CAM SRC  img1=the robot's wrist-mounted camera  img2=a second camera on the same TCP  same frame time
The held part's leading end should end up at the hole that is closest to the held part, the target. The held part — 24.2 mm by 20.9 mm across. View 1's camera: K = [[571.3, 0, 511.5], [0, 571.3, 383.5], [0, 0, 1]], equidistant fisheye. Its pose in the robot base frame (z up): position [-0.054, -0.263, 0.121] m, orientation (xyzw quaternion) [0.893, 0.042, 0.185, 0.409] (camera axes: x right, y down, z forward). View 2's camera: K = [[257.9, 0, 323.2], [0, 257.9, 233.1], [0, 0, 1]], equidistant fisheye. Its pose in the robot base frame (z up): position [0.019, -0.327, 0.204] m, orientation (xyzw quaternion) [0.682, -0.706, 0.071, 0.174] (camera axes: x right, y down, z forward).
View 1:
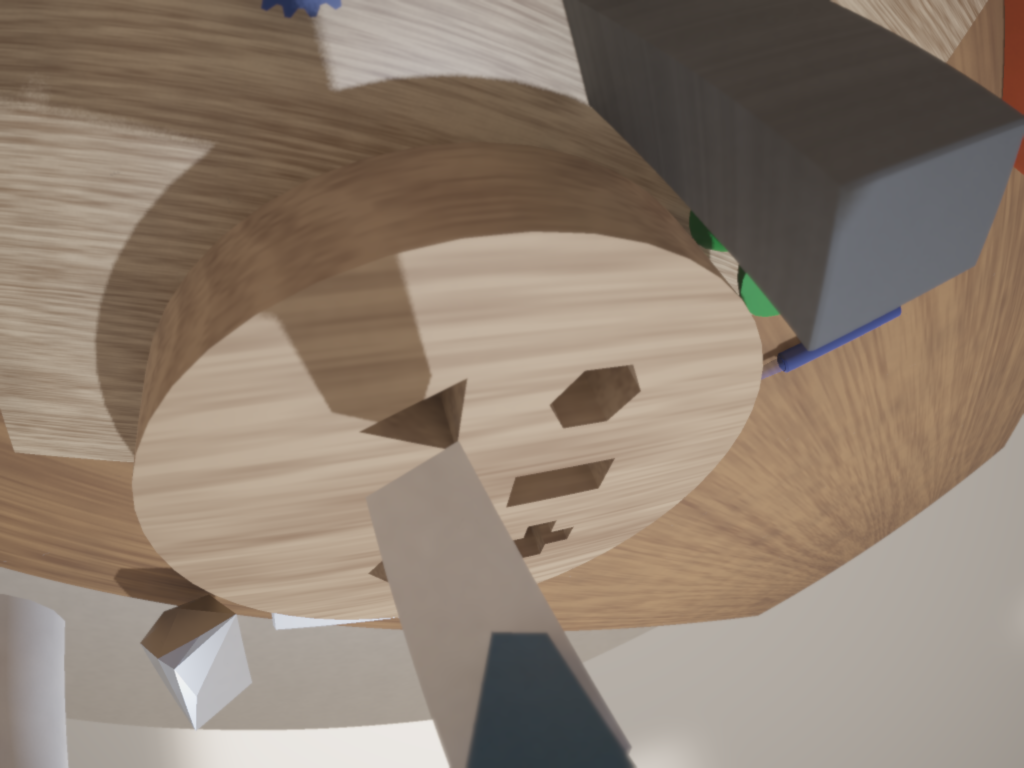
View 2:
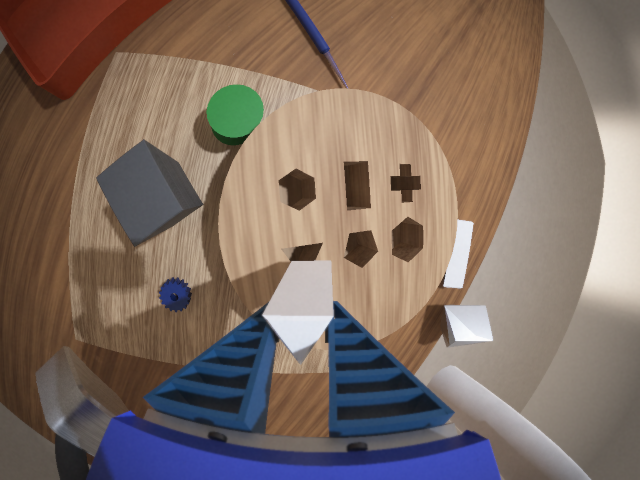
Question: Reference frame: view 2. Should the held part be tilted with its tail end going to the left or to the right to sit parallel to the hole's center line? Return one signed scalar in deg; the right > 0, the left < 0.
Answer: +21.1
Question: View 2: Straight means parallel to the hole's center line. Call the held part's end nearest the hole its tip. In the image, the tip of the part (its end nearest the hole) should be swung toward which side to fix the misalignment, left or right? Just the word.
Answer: left
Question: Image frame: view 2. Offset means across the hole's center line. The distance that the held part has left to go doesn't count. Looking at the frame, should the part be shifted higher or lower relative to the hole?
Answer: Higher
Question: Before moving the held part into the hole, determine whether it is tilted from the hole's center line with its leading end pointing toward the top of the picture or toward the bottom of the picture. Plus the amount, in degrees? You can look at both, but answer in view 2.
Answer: 0.0°
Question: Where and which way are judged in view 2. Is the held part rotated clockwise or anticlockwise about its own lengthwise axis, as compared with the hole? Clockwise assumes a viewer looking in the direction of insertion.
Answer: clockwise
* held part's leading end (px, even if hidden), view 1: [425, 486]
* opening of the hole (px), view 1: [427, 422]
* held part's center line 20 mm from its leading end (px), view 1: [450, 545]
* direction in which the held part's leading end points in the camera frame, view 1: [-0.36, -0.46, 0.81]
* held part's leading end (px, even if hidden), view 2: [311, 271]
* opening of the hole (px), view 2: [303, 257]
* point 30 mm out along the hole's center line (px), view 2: [317, 269]
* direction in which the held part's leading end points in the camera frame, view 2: [0.02, -0.15, 0.99]
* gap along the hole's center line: 17.7 mm
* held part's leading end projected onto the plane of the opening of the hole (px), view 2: [304, 264]
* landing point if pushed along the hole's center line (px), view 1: [410, 424]
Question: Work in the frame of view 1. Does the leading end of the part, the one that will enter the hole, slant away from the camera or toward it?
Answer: away
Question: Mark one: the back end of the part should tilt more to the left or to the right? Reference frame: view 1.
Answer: left
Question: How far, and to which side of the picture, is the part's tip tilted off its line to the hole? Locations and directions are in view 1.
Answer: 5.3° to the left
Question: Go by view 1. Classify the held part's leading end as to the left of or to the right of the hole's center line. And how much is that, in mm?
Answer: left, 4.3 mm
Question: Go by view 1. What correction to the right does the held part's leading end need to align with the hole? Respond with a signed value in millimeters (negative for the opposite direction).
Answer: +4.3
